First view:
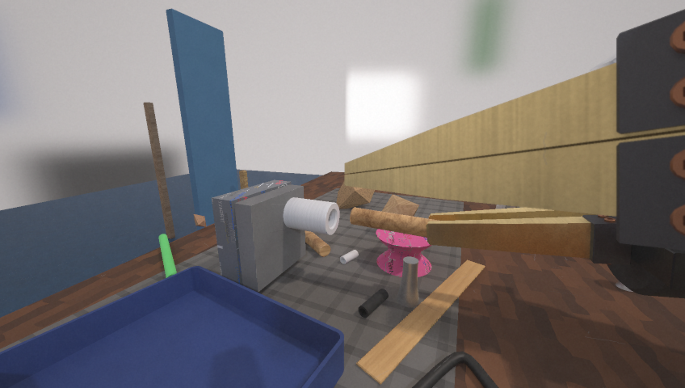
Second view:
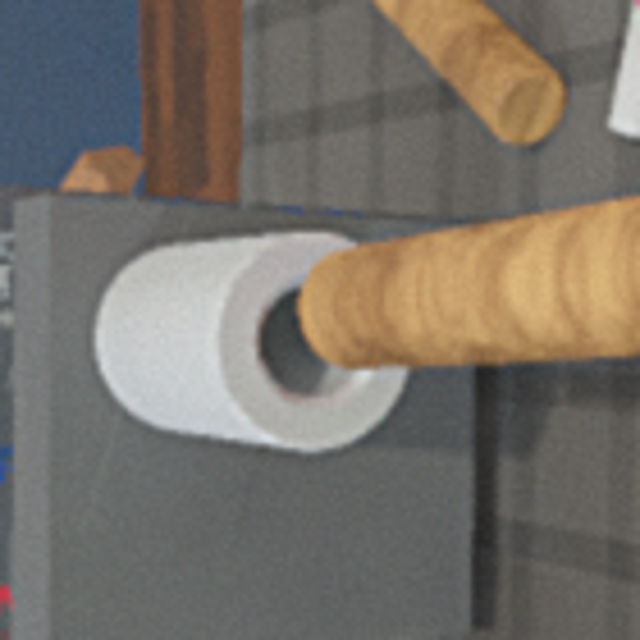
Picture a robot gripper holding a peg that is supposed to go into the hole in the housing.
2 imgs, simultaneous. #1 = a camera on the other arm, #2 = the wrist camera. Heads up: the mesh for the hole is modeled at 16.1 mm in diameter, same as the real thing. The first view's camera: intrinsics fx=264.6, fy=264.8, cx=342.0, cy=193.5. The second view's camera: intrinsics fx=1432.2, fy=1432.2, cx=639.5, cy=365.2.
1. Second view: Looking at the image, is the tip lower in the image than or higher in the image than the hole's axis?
higher
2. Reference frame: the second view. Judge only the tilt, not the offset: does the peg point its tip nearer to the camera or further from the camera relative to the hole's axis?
nearer
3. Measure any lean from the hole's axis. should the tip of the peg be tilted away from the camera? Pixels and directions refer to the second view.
yes
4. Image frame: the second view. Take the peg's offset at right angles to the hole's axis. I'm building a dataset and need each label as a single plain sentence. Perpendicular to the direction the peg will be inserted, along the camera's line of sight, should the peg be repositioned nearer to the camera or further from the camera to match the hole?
It should be repositioned further from the camera.
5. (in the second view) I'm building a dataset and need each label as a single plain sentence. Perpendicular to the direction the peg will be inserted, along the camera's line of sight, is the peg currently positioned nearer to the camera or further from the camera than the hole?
It is positioned nearer to the camera.
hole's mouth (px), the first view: (333, 219)
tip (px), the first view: (352, 215)
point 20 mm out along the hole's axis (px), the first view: (353, 222)
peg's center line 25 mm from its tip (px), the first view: (379, 220)
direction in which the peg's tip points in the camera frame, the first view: [-0.93, -0.13, 0.34]
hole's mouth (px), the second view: (318, 341)
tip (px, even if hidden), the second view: (351, 309)
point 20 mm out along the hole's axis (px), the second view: (392, 343)
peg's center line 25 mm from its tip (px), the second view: (465, 296)
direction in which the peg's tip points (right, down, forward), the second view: [-0.67, 0.03, 0.74]
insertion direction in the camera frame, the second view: [-0.64, -0.03, 0.77]
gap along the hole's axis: 17.5 mm
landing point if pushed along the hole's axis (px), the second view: (288, 310)
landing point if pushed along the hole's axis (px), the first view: (334, 213)
